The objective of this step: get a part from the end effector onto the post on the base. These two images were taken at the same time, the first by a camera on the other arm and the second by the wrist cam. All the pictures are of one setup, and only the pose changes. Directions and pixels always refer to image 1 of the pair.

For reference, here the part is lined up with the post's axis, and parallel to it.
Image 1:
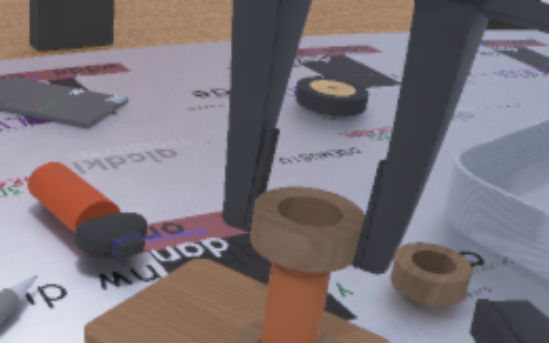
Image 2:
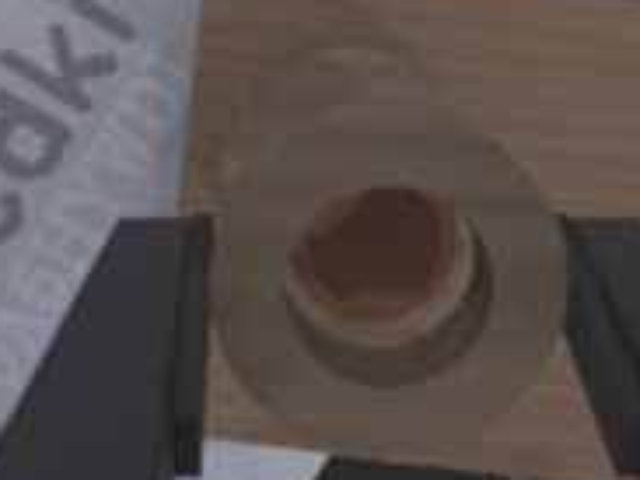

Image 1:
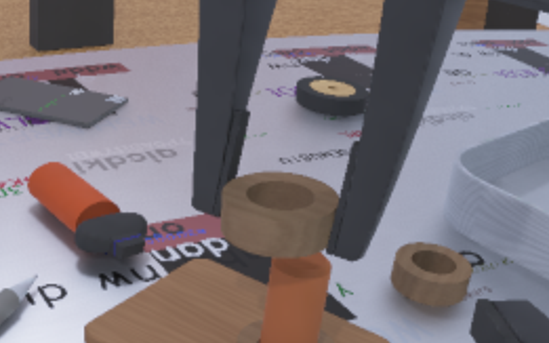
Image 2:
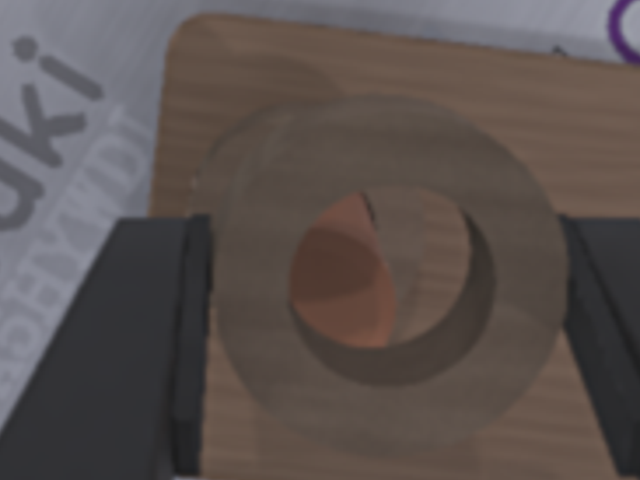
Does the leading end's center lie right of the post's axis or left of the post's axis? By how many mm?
left, 8.2 mm

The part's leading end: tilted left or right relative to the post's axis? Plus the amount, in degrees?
right, 3 deg

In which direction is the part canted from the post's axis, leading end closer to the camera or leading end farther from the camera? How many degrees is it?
0 deg

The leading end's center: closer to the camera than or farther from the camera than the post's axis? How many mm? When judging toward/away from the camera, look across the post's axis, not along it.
closer, 7.4 mm

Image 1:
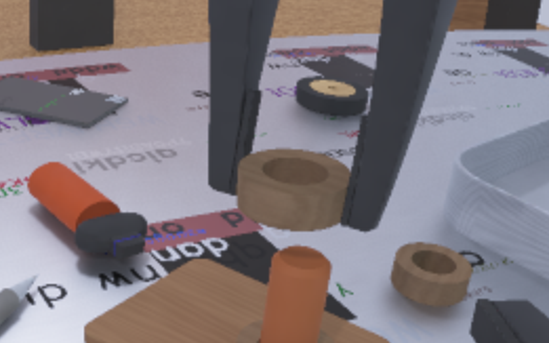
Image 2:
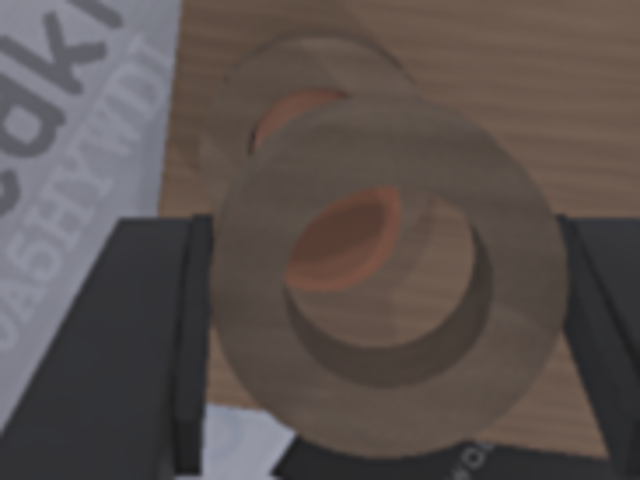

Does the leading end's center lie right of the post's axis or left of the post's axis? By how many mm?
left, 5.4 mm

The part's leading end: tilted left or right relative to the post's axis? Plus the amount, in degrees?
right, 2 deg

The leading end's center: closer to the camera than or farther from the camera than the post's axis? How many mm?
farther, 1.1 mm

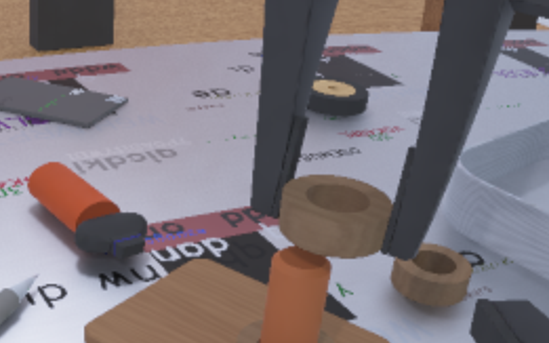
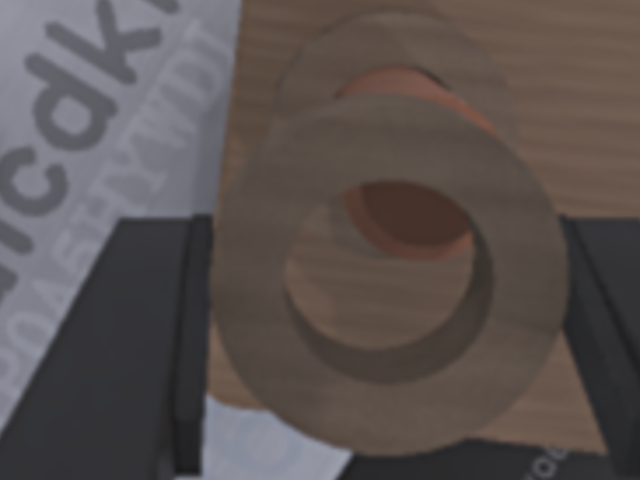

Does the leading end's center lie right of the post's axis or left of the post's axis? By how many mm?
right, 7.3 mm

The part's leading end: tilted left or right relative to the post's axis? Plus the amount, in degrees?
0 deg

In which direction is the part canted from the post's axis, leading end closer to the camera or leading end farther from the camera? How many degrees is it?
0 deg

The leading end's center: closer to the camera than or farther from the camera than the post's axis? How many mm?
farther, 3.9 mm

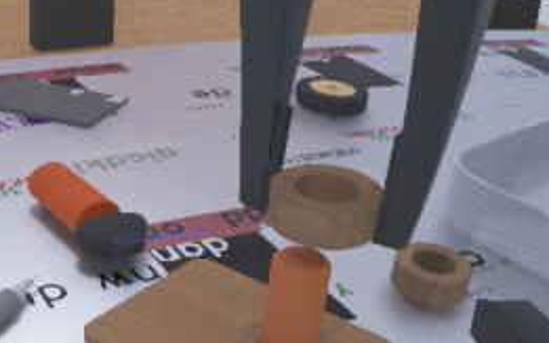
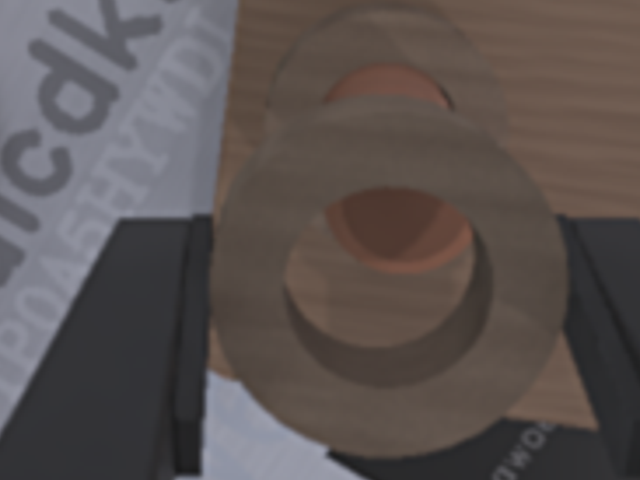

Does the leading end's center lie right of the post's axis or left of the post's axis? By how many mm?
right, 4.2 mm

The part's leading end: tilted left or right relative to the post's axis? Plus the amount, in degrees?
right, 2 deg

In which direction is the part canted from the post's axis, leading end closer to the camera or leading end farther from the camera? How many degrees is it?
farther, 2 deg
